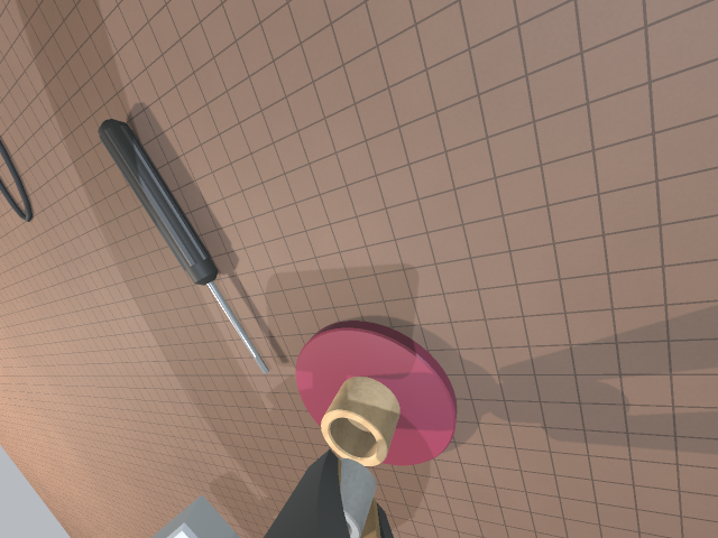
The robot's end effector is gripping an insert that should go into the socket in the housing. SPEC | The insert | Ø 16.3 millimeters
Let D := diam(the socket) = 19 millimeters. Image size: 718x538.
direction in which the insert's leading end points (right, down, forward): [0.39, -0.35, 0.85]
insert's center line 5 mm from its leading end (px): [348, 490]
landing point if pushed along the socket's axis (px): [363, 453]
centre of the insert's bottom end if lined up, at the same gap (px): [342, 461]
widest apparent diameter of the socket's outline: 54 px
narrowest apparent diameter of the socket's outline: 32 px
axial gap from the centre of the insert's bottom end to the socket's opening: 8.9 mm
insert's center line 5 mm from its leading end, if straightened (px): [348, 490]
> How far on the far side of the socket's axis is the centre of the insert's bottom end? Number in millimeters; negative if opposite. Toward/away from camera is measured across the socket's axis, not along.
3.9
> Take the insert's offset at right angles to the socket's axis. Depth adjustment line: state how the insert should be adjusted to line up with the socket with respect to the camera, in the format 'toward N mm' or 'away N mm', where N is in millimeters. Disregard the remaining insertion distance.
toward 3.9 mm
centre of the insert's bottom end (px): [354, 476]
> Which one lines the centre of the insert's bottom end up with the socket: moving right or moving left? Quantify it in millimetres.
left, 5.5 mm
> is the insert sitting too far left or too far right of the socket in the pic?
too far right
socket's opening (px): [352, 439]
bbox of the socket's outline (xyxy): [329, 419, 376, 459]
